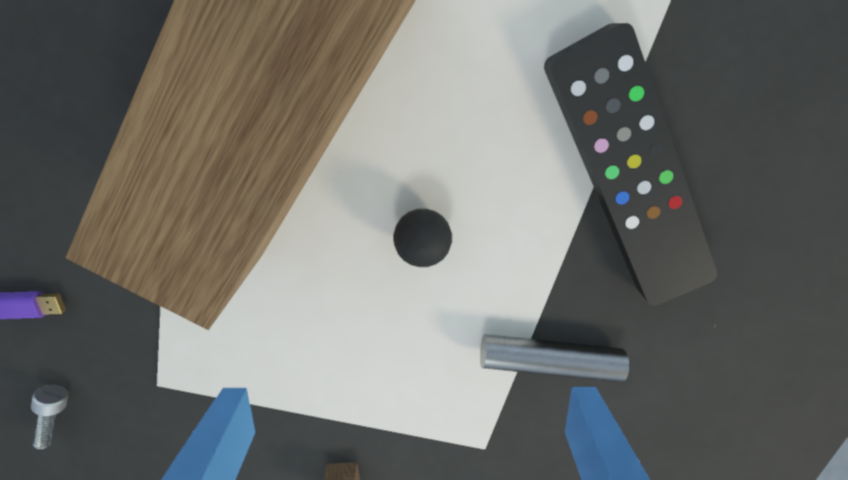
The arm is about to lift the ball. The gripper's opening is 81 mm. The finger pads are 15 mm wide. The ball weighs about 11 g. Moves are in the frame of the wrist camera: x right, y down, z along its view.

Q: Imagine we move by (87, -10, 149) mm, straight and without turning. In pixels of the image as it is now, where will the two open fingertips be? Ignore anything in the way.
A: (499, 300) and (643, 300)

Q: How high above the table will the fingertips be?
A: 26 mm

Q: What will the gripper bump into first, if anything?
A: Nothing

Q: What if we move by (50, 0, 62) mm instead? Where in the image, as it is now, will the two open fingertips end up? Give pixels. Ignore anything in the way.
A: (439, 353) and (650, 353)

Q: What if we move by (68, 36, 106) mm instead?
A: (474, 407) and (645, 407)

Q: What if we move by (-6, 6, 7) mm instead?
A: (237, 422) and (536, 422)

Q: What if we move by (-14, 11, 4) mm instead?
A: (202, 445) and (509, 445)
